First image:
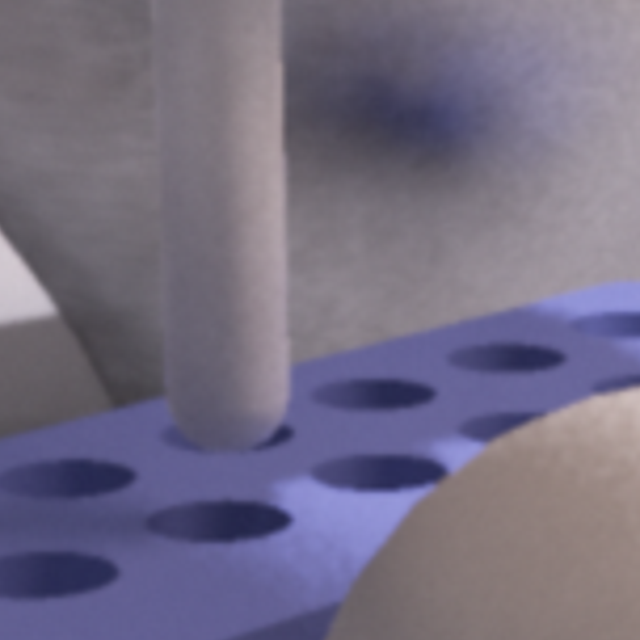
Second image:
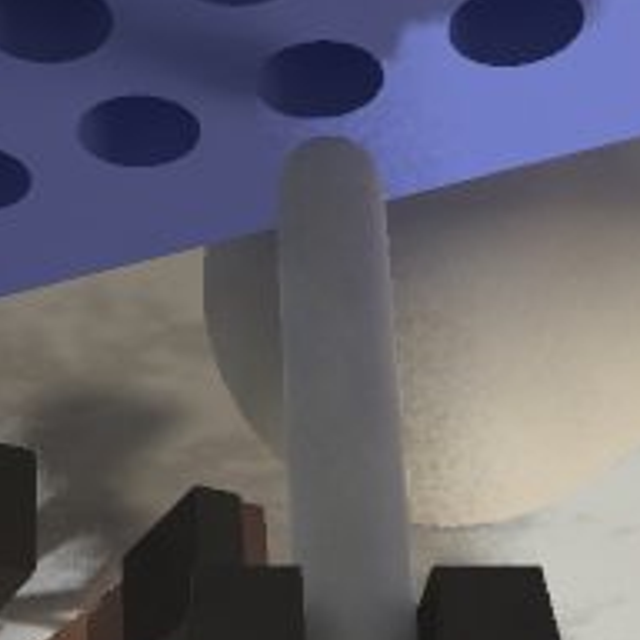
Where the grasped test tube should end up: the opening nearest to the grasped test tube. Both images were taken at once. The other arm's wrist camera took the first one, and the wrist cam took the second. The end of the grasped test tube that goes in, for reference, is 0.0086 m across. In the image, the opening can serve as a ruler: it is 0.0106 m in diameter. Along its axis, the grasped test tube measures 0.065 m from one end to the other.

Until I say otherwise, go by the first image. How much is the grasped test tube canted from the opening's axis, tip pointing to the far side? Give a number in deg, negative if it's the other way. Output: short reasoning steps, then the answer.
If it were straight, the grasped test tube would be seen about 74° from end-on
It's seen about 74° from end-on
Its rear end leans 74 - 74 = 0°
=> 0
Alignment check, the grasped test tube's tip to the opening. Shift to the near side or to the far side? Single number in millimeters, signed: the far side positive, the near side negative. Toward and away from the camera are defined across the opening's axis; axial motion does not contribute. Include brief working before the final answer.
The first image: tip at (228, 450), opening at (219, 521)
The second image: tip at (326, 146), opening at (319, 81)
Let g be the gap along the axis, d the offset away from the first image's camera, and s the offset to the right in the first image
s ≈ 0.8 mm
In the first image it looks 5.0 mm out along the axis: 0.96 g + 0.29 d = 5.0
In the second image it looks 5.2 mm out along the axis: 0.8 g - 0.55 d + 0.24 s = 5.2
Solving: g = 5.5 mm, d = -1.1 mm
=> +1.1
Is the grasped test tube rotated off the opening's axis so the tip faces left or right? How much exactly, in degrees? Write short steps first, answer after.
Tip at (228, 450)
20 mm back along its center line: (220, 170)
If it were straight, that would be at (220, 170)
The difference has a component of 0.0 px left
At about 14.67 px/mm, that's 0.0 / 14.67 = 0.0 mm
Its rear end leans asin(0.0 / 20) = 0° that way
=> 0°
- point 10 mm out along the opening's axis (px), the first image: (215, 385)
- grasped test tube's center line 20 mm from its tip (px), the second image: (339, 364)
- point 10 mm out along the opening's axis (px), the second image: (325, 182)
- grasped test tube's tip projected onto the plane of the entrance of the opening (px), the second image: (323, 90)
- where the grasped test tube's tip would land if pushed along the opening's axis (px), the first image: (231, 525)
